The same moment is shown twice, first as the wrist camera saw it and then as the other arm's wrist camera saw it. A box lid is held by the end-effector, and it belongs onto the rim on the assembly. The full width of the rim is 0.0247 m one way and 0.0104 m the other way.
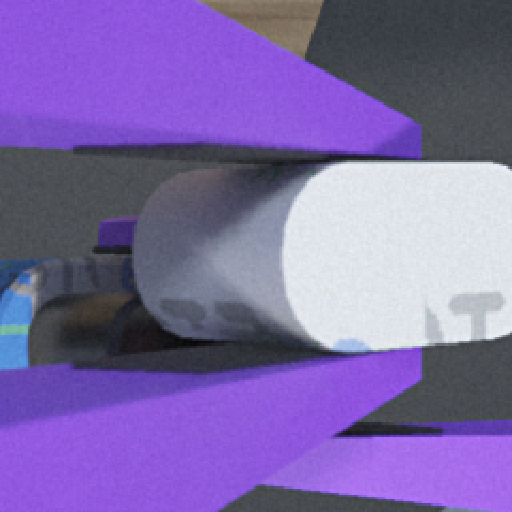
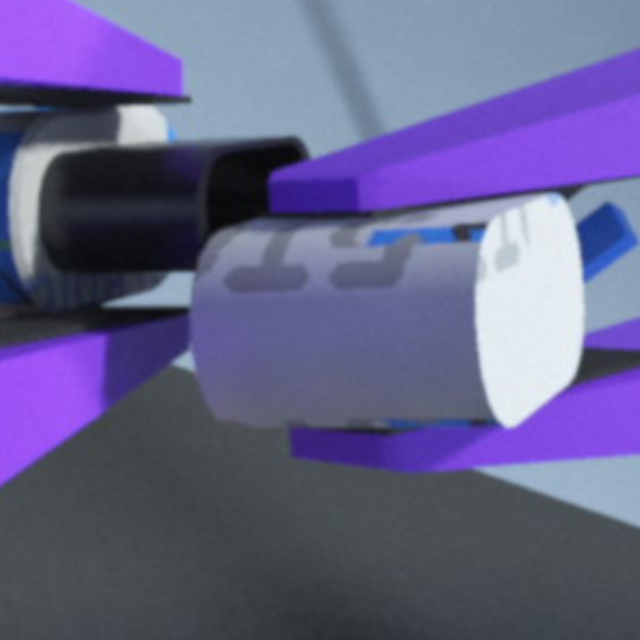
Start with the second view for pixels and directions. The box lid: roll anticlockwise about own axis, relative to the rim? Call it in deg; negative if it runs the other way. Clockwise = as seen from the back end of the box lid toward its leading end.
+1
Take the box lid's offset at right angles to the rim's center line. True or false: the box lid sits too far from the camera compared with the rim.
False
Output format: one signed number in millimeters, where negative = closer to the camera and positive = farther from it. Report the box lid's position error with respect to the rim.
-3.2
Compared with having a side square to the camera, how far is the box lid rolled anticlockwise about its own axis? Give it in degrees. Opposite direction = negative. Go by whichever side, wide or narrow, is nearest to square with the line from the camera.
+9
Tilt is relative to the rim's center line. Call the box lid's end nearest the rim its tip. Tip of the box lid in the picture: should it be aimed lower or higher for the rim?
higher
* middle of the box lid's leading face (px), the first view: (266, 251)
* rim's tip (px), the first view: (219, 346)
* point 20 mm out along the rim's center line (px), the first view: (353, 350)
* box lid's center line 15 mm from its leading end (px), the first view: (366, 252)
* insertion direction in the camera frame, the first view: [-0.65, 0.05, 0.76]
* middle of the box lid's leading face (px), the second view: (268, 311)
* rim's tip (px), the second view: (261, 201)
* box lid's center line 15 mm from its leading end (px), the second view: (441, 306)
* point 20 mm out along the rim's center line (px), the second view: (488, 195)
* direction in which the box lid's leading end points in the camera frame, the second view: [-0.91, 0.06, 0.42]
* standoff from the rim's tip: 2.0 mm
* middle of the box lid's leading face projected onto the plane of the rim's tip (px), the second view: (246, 311)
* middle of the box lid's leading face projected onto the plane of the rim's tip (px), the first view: (253, 251)
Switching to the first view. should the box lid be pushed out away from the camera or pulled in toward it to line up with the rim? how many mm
pulled in toward the camera, 4.0 mm
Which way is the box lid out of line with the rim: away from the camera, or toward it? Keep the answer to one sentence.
It is out of line away from the camera.
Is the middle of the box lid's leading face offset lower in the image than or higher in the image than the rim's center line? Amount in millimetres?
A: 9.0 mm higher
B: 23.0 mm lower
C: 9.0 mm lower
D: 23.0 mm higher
A
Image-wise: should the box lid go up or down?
Down
